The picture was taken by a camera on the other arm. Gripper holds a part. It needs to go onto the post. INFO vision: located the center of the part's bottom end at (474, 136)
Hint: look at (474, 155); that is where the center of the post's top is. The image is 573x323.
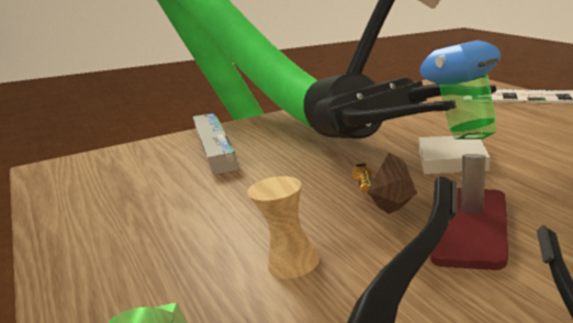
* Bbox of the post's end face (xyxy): [462, 153, 485, 157]
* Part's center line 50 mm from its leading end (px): (459, 60)
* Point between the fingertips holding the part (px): (473, 97)
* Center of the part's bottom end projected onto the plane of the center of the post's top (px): (474, 155)
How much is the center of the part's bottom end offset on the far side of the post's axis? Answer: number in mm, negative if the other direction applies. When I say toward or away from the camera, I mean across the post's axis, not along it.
0
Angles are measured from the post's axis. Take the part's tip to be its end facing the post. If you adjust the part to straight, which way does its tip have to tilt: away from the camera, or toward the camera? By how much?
Away from the camera, 8 degrees
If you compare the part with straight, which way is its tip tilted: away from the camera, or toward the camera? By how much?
Toward the camera, 8 degrees
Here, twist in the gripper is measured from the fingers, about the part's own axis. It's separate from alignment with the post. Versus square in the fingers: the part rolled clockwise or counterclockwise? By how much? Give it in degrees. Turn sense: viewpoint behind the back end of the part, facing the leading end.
Counterclockwise, 4 deg
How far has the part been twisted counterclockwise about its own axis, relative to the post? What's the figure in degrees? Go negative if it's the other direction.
-38
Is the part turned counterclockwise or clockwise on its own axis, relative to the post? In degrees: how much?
Clockwise, 38 deg
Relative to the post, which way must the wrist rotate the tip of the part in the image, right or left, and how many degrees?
Left, 14 degrees
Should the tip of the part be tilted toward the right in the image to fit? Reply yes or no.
no
